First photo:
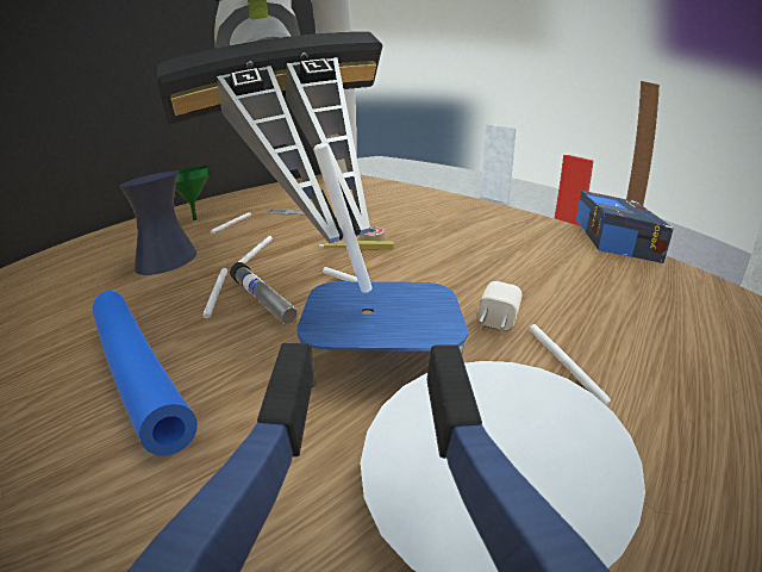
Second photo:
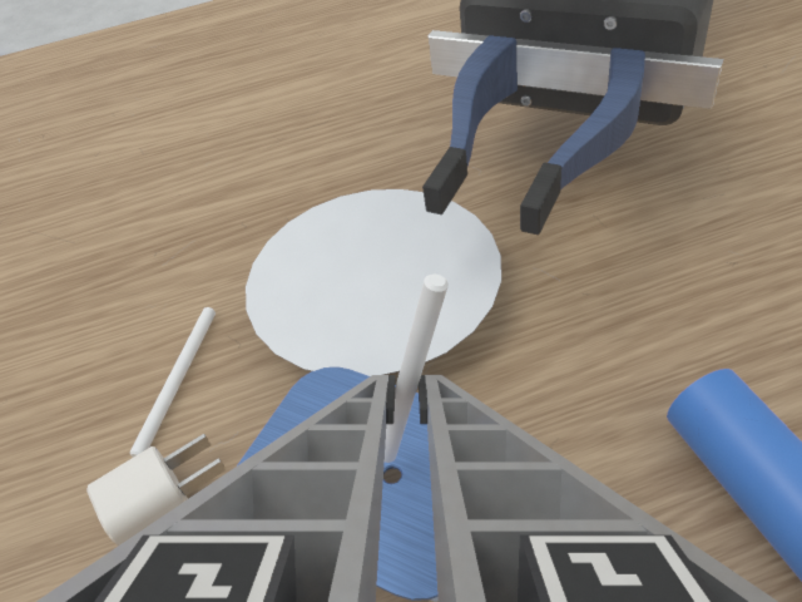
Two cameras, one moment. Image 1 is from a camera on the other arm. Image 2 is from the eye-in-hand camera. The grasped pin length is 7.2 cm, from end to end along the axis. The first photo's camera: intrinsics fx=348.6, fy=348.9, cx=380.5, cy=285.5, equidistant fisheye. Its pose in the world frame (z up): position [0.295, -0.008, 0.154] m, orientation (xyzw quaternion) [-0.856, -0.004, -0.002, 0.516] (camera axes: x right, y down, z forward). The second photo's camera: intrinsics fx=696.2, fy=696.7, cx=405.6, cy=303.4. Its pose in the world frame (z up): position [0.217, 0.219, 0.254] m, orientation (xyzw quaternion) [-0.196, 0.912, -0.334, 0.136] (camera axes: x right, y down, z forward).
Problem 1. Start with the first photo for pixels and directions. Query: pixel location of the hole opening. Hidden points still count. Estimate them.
(367, 310)
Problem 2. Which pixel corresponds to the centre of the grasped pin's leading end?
(366, 290)
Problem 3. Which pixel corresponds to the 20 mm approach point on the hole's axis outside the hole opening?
(366, 274)
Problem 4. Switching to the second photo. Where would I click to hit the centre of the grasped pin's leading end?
(386, 455)
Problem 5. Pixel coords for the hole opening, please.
(391, 474)
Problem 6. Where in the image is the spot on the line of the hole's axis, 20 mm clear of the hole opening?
(382, 440)
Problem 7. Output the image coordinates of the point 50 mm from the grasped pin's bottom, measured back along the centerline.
(418, 345)
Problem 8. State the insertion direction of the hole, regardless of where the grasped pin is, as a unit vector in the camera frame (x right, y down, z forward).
[0.12, 0.66, 0.74]
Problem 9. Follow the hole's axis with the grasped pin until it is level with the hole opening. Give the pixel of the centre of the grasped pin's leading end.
(391, 474)
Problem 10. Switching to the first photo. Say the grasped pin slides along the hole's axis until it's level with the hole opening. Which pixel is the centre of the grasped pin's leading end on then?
(367, 310)
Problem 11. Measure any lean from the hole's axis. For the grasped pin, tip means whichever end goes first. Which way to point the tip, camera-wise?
Toward the camera.
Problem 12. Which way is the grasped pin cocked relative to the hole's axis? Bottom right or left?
Right
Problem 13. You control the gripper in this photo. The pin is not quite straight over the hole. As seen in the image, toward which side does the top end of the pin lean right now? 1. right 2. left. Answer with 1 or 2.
2
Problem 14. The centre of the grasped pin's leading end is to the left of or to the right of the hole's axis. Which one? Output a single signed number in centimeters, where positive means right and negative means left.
0.00
